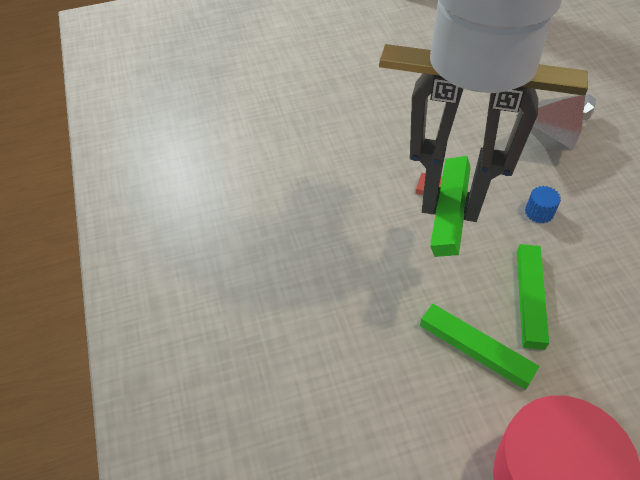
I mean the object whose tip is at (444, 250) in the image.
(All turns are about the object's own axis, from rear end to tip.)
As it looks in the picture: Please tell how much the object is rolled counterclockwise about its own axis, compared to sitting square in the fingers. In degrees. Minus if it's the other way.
23
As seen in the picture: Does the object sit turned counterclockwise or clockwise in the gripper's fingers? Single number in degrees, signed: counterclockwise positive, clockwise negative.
23
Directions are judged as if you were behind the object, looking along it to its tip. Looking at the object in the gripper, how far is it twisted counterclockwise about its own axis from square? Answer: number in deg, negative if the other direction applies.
-23
